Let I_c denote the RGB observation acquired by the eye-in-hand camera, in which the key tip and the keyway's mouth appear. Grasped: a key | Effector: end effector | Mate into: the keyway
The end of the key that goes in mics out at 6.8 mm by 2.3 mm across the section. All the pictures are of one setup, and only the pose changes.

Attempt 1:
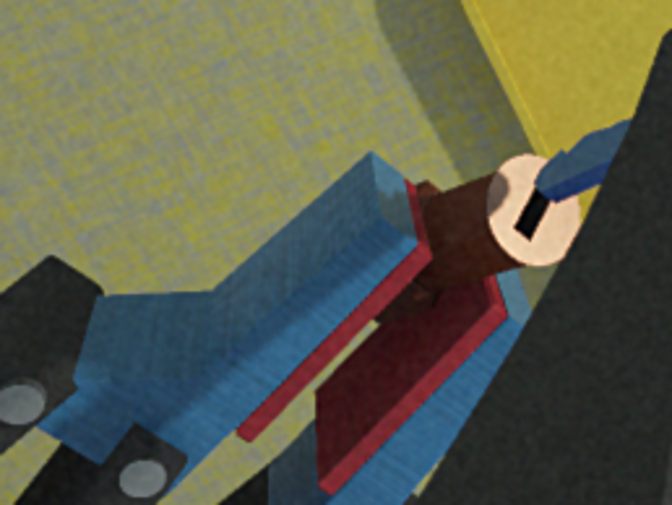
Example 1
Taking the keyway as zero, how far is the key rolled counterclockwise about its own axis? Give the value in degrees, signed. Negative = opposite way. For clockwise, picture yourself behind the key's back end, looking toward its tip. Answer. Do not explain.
0

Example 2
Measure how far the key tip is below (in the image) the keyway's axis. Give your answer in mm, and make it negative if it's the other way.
-2.7

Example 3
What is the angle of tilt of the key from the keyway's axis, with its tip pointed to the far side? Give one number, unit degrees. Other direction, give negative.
0

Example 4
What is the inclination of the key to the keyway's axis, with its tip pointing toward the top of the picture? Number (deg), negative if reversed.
-4

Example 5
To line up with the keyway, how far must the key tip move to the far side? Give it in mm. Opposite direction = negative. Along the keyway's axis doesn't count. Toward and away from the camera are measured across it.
2.1

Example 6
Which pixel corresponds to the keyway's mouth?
(534, 209)

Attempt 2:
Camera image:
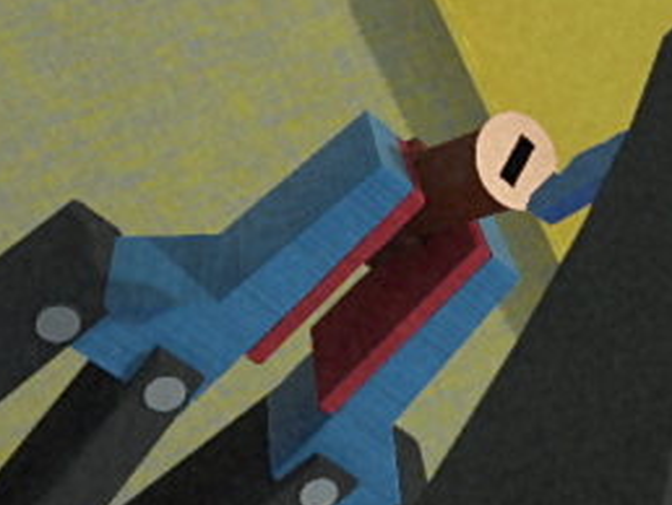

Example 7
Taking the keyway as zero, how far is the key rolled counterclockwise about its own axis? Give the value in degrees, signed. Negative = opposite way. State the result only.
0

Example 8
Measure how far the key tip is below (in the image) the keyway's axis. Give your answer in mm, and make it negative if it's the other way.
5.8

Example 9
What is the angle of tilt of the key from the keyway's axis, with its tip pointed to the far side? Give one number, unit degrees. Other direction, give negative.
-4

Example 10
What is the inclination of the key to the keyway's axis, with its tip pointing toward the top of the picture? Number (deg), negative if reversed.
-9

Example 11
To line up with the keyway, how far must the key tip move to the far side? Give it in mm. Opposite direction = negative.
17.8

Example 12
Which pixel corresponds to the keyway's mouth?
(517, 160)

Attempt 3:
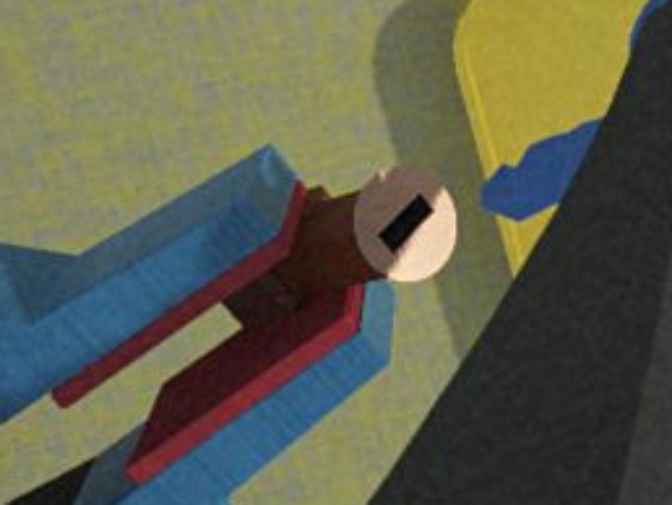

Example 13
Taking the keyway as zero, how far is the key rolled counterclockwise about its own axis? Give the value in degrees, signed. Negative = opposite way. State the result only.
31

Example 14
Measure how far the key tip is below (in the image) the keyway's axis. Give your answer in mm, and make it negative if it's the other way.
0.0

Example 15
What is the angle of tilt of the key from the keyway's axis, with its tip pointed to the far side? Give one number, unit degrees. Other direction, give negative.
-19

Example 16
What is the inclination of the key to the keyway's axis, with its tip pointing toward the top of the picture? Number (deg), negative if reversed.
-10

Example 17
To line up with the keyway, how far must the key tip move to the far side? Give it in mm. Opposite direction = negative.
0.1

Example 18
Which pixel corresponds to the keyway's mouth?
(406, 223)

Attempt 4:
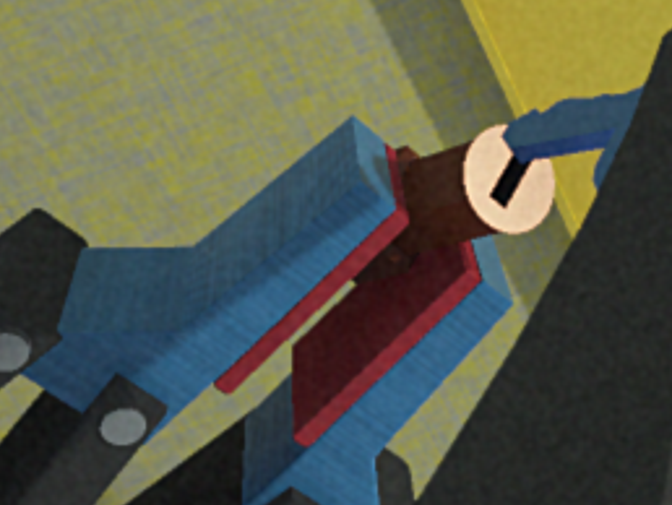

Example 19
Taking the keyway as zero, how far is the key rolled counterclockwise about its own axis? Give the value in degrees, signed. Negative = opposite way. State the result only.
-4

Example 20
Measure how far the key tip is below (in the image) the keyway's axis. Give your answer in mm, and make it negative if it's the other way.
-4.5

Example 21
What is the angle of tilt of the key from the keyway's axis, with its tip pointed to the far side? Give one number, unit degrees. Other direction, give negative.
-3

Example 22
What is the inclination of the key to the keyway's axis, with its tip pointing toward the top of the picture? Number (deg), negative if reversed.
4

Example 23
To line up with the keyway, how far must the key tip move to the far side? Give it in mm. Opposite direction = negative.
6.2

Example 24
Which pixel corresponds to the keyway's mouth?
(510, 178)

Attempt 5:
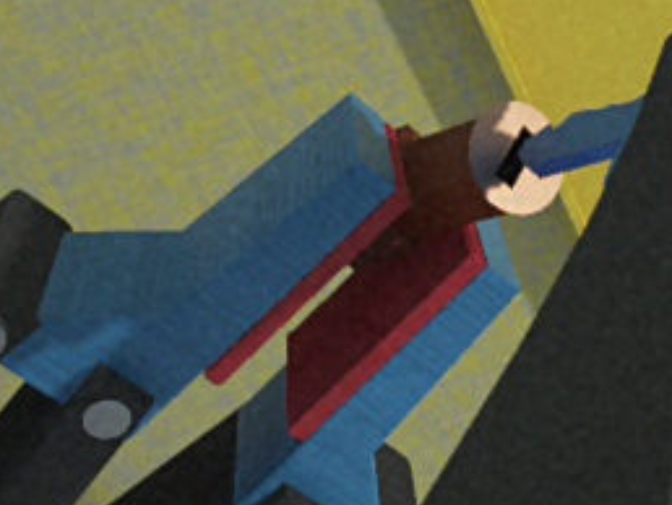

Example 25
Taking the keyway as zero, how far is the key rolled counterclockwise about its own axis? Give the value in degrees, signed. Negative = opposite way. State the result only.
0

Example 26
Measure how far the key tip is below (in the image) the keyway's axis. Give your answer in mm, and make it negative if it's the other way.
0.0

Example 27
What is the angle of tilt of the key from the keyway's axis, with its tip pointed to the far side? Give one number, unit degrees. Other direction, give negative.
0

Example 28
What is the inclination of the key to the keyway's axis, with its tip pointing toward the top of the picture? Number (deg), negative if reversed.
0

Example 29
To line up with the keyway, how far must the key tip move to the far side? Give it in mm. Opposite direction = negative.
0.0

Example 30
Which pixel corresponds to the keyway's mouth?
(517, 157)

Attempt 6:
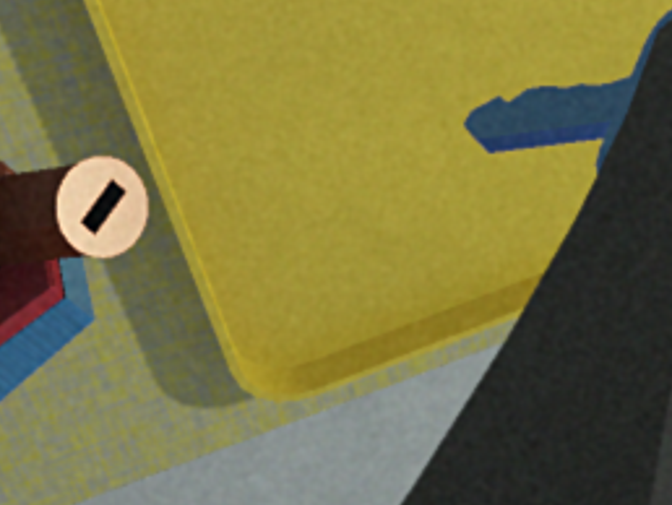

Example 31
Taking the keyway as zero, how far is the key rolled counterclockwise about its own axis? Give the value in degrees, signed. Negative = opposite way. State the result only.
0

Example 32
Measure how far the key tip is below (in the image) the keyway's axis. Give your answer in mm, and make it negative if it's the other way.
-3.7

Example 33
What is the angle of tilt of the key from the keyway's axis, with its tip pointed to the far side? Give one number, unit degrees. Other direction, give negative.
0

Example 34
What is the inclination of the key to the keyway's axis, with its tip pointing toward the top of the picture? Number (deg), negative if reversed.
0

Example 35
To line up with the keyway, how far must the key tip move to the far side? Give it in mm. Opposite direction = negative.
2.2

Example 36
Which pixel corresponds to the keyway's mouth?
(103, 206)

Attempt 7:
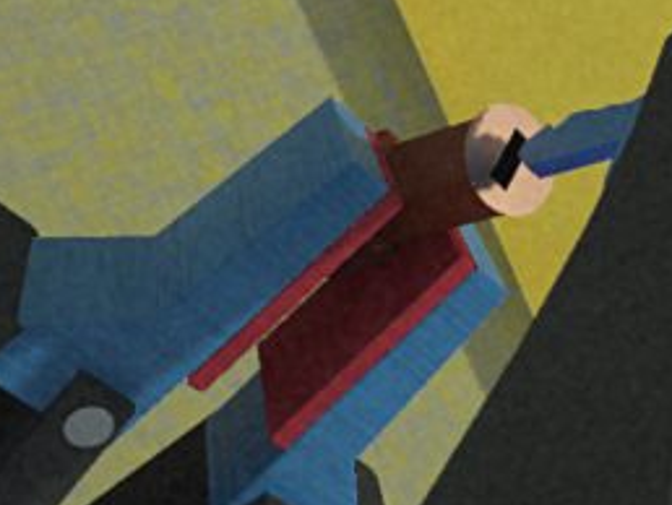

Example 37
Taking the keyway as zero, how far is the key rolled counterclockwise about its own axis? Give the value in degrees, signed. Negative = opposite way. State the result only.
0

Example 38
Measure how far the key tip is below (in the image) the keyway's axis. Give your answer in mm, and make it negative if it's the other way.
0.0

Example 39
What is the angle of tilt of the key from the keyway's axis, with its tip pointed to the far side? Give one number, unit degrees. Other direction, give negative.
5

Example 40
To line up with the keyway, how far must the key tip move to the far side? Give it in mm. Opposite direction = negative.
0.0

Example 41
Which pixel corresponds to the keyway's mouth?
(510, 159)

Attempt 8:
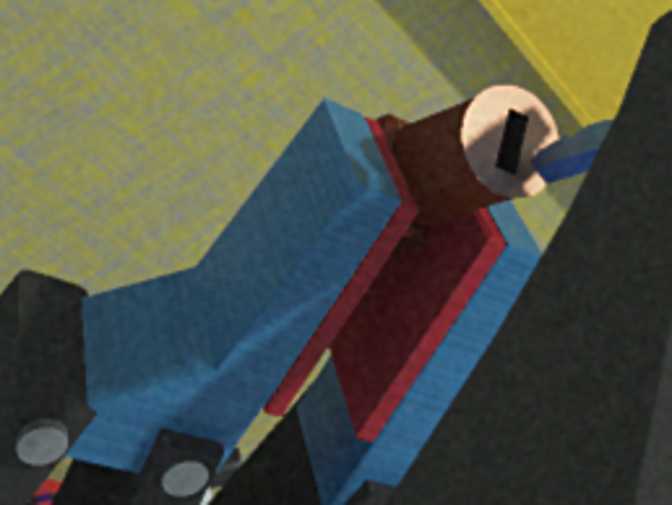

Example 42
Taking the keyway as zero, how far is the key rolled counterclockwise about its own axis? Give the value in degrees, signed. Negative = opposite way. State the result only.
-30

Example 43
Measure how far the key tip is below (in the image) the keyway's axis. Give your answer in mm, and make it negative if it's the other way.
3.3

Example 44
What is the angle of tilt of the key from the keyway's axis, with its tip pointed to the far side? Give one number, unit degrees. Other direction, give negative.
1

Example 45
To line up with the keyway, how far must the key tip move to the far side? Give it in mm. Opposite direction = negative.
-1.6

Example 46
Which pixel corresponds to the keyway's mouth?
(512, 141)
